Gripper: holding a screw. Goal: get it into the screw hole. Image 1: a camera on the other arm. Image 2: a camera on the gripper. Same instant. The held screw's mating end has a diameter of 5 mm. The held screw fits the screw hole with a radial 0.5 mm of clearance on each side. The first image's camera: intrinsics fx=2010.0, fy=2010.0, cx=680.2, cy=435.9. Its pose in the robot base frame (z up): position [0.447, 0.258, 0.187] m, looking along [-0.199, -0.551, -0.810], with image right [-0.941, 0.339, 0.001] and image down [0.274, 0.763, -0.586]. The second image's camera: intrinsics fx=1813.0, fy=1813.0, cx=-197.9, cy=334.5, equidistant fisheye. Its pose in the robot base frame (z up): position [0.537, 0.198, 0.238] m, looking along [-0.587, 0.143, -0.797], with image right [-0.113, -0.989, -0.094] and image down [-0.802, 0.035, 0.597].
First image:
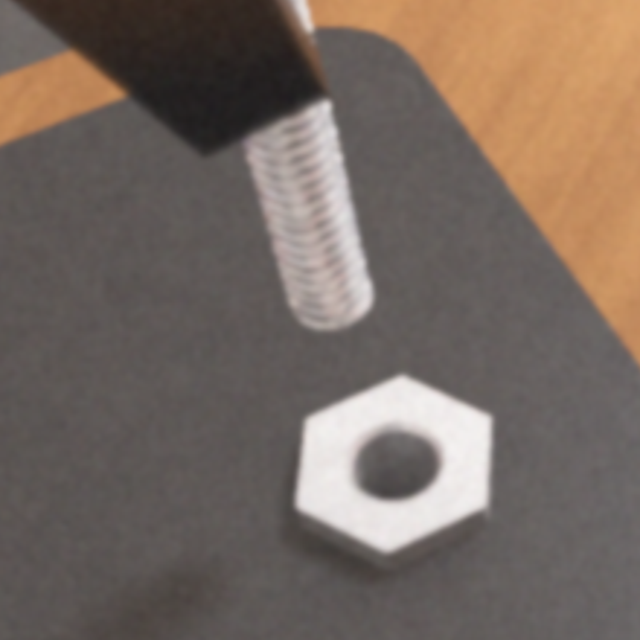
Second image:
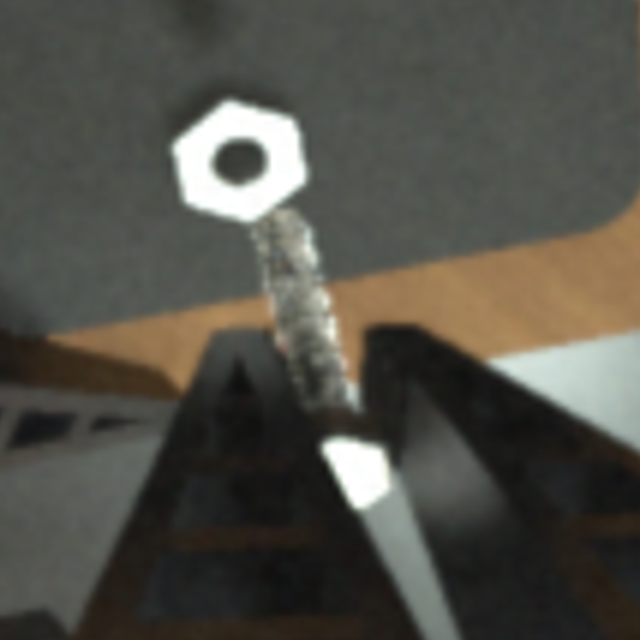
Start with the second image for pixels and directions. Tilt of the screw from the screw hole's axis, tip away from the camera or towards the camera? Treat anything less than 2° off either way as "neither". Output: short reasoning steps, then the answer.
Tip at [278, 228]
30 mm back along its center line: [327, 422]
If it were straight, that would be at [320, 428]
The difference has a component of 4.6 px towards the camera
At about 9.22 px/mm, that's 4.6 / 9.22 = 0.5 mm
Its tail end leans asin(0.5 / 30) = 1° that way, so its tip points away from the camera
Answer: neither

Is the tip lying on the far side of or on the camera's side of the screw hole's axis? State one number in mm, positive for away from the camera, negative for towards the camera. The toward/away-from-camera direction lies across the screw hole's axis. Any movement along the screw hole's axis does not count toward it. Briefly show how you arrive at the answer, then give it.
The second image: tip at [278, 228], screw hole at [240, 162]
The first image: tip at [331, 301], screw hole at [394, 461]
Let g be the gap along the axis, d the offset away from the second image's camera, and s the offset to the right in the second image
s ≈ 2.4 mm
In the second image it looks 6.9 mm out along the axis: 0.53 g + 0.85 d - 0.01 s = 6.9
In the first image it looks -1.9 mm across the axis (right is positive): 0.95 d - 0.31 s = -1.9
Solving: g = 15.0 mm, d = -1.2 mm
Answer: -1.2

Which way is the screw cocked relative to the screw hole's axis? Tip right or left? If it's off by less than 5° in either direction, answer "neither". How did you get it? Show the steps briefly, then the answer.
Tip at [278, 228]
30 mm back along its center line: [327, 422]
If it were straight, that would be at [320, 428]
The difference has a component of 7.6 px right
At about 11.99 px/mm, that's 7.6 / 11.99 = 0.6 mm
Its tail end leans asin(0.6 / 30) = 1° that way, so its tip points left
Answer: neither
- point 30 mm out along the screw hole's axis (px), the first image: [332, 145]
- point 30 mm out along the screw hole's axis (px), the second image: [274, 337]
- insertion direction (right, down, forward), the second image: [0.09, -0.60, 0.80]
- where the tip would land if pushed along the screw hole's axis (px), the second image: [260, 148]
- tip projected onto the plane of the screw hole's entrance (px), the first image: [362, 443]

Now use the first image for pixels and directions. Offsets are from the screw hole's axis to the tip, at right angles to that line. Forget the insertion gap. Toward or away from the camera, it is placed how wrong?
Too far away from the camera

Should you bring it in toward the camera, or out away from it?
In toward the camera
